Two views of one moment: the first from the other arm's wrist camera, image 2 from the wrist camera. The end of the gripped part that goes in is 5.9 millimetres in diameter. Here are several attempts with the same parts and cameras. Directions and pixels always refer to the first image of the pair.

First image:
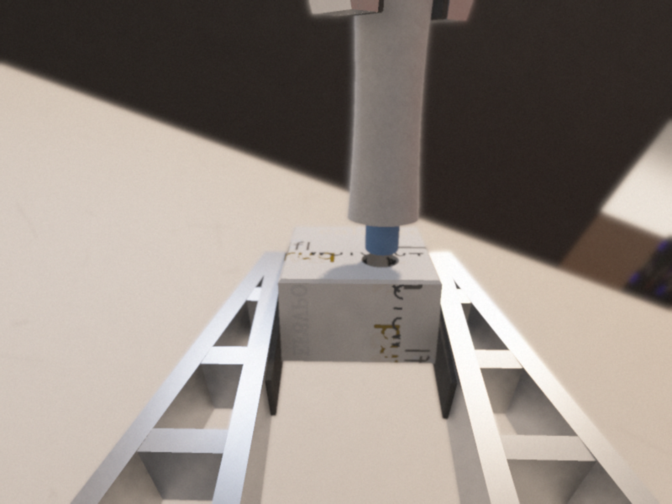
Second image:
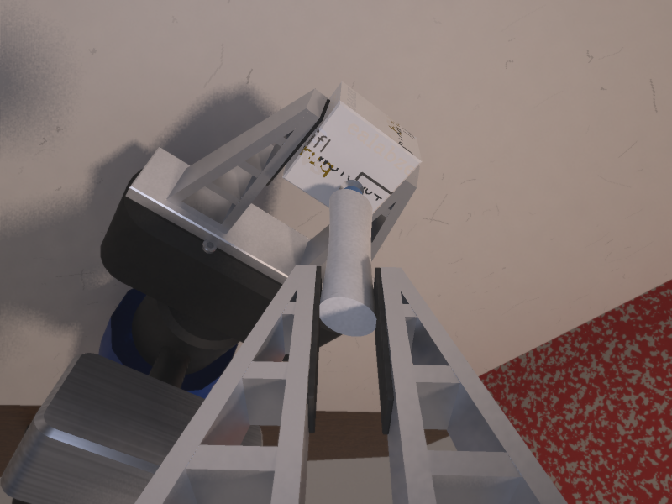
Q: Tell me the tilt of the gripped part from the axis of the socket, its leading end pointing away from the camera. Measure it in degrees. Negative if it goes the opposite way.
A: 0
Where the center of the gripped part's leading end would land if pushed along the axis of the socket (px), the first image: (381, 260)
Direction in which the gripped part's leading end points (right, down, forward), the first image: [0.00, 0.92, 0.39]

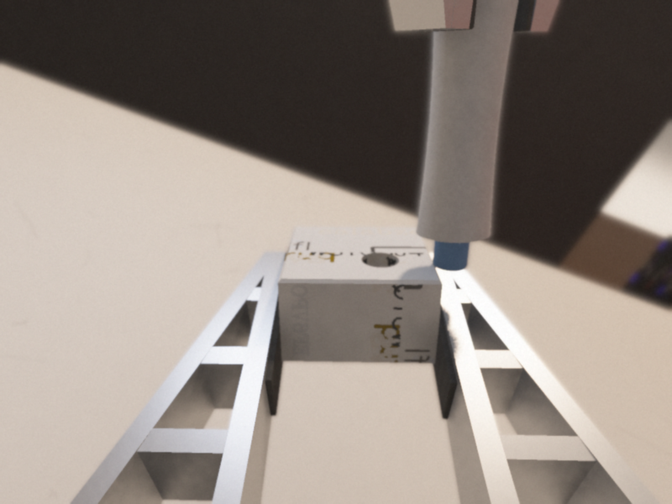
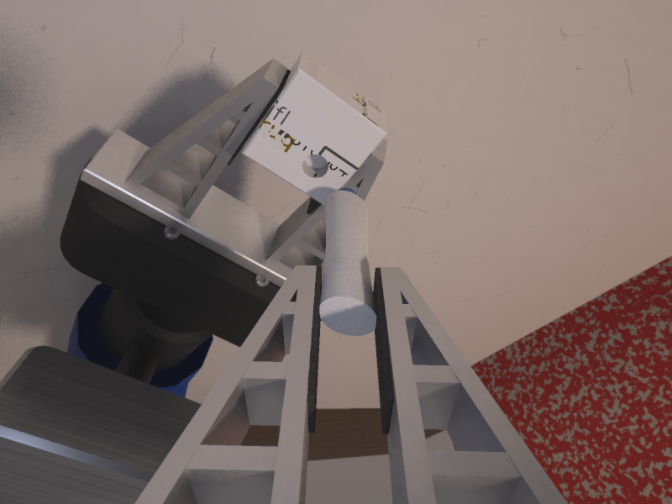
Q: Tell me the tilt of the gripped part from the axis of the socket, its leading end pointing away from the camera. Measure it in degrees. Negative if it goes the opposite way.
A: 0
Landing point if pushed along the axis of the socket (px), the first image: (449, 265)
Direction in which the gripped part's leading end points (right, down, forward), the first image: [0.01, 0.92, 0.38]
